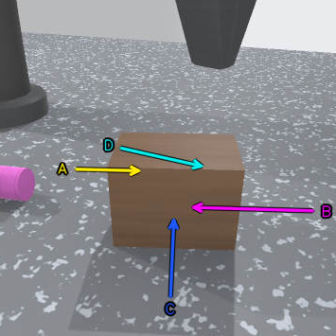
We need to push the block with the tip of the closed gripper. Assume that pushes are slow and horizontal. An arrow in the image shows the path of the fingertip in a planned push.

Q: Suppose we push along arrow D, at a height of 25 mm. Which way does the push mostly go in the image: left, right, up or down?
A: right

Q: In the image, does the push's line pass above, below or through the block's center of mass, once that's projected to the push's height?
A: Above it

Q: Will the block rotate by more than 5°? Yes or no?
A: Yes
